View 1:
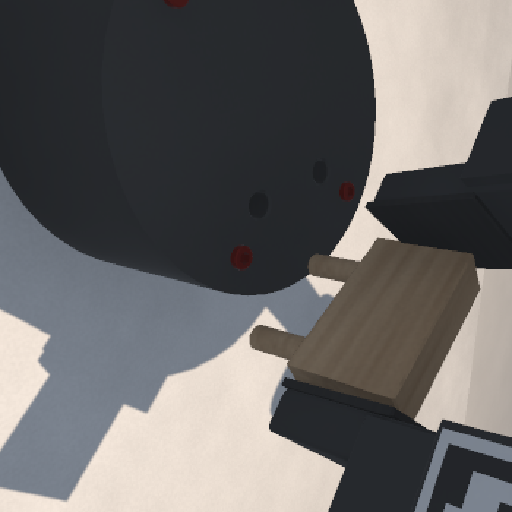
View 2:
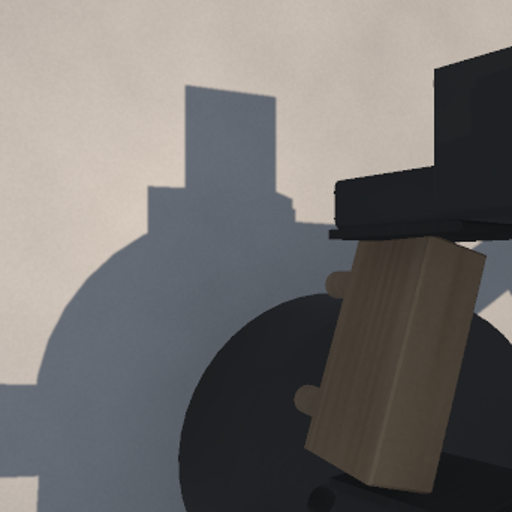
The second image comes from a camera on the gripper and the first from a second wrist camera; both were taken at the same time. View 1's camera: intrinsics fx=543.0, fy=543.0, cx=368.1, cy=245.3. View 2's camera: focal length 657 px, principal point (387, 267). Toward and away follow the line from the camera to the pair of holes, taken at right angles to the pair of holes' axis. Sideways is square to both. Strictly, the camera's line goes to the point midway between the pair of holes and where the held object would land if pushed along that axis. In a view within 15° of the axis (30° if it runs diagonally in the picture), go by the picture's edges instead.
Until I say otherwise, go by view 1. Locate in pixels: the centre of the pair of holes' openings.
(292, 187)
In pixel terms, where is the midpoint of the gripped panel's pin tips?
(286, 298)
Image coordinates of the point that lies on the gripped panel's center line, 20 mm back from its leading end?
(364, 317)
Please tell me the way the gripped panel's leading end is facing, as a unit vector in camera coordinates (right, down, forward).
[-0.84, -0.13, 0.53]
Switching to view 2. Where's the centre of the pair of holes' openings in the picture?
(349, 450)
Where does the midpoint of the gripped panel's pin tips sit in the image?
(321, 340)
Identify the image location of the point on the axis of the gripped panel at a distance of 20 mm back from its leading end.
(372, 351)
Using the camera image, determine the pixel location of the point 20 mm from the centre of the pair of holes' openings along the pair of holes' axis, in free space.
(401, 477)
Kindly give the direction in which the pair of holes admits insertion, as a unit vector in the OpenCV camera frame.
[-0.50, 0.01, 0.87]
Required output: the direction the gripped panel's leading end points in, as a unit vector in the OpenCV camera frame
[-0.50, 0.01, 0.87]
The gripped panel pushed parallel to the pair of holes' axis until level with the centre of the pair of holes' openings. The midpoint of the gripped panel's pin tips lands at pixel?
(309, 338)
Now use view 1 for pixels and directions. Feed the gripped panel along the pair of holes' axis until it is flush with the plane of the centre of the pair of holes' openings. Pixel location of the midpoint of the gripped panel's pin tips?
(266, 293)
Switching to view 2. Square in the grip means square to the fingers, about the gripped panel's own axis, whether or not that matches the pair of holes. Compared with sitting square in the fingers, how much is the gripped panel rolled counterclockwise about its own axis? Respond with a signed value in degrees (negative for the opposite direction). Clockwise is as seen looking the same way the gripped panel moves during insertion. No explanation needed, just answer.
-16.6
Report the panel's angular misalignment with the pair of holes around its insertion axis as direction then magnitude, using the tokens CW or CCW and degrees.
CCW 16.0
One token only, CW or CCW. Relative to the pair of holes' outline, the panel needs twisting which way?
CW
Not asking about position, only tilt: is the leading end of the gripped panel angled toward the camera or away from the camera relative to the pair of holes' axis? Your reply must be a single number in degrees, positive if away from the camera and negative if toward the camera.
0.0
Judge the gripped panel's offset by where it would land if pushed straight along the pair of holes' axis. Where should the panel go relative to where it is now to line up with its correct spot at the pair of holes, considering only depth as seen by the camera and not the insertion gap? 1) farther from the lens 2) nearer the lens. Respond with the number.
1
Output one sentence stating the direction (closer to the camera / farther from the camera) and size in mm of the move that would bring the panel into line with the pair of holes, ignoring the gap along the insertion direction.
Move it 17.0 mm farther from the camera.
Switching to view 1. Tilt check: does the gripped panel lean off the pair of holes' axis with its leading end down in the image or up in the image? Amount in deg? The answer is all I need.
0.0°
